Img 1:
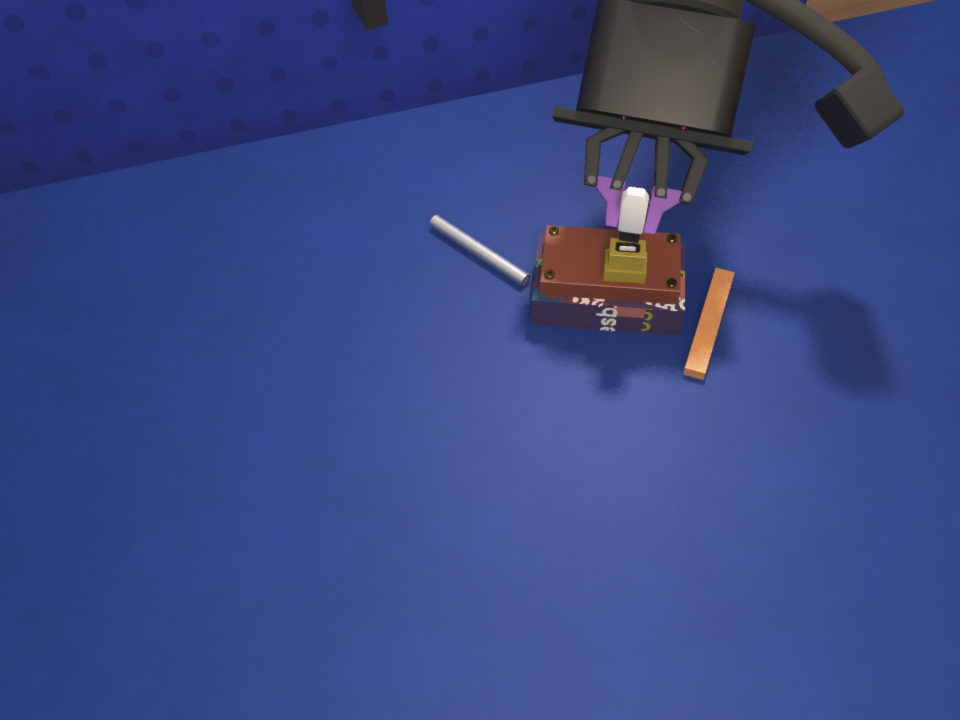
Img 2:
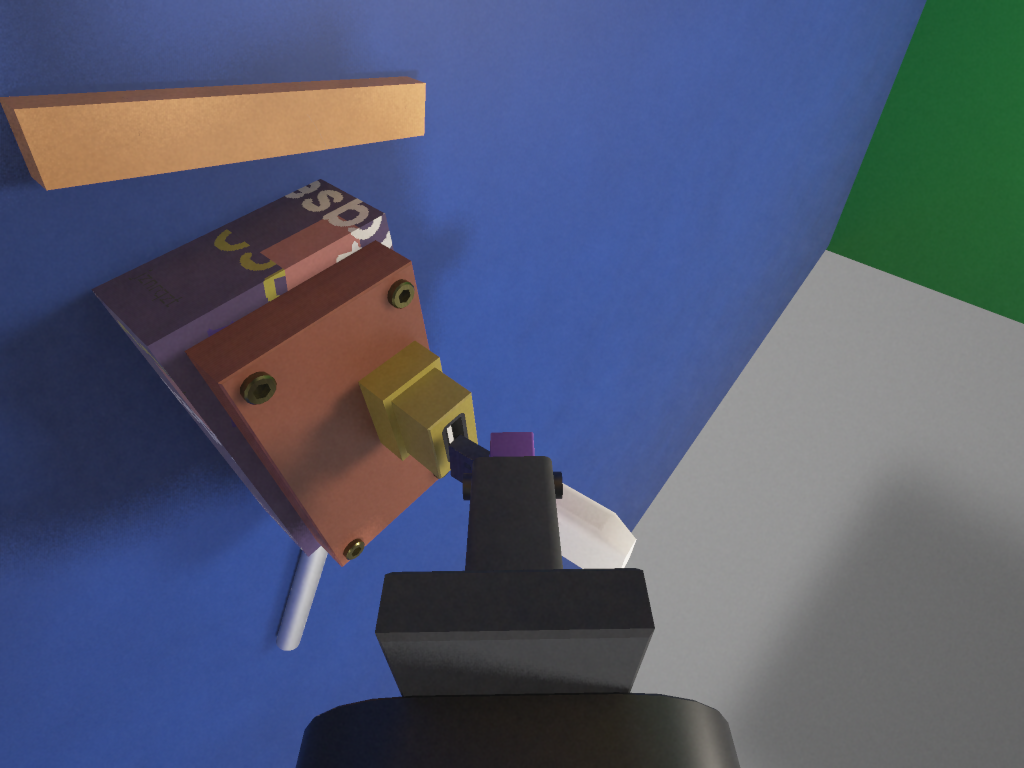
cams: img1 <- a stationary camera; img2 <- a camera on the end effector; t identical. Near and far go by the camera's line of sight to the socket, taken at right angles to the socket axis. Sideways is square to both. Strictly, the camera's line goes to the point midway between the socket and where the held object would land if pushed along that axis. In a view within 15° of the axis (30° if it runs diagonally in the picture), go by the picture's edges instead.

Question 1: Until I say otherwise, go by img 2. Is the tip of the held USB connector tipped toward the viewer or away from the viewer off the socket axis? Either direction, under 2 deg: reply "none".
toward

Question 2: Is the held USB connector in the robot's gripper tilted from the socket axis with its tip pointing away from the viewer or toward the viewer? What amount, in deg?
3 deg toward

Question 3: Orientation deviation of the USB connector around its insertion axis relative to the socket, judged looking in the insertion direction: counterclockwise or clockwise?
clockwise

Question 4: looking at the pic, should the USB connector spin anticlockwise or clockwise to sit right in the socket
anticlockwise

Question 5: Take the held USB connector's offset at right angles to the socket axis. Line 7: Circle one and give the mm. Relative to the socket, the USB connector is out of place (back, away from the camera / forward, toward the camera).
Forward, toward the camera, 1.7 mm

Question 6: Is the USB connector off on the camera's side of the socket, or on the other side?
the camera's side
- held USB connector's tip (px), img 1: (629, 238)
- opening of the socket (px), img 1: (627, 247)
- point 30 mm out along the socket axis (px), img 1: (632, 212)
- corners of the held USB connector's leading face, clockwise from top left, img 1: (619, 234), (639, 237), (638, 243), (618, 240)
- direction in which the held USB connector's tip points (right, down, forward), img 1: [0.05, 0.47, 0.88]
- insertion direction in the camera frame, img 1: [0.03, 0.57, 0.82]
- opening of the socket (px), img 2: (456, 438)
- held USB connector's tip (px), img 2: (454, 455)
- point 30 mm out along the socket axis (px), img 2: (551, 510)
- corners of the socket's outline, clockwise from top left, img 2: (445, 429), (461, 415), (465, 445), (451, 459)
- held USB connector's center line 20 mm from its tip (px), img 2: (524, 496)
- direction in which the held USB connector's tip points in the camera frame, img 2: [-0.82, -0.42, 0.38]
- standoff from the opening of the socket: 3.5 mm
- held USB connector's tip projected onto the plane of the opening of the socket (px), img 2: (444, 447)
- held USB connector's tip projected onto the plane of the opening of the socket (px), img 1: (628, 242)
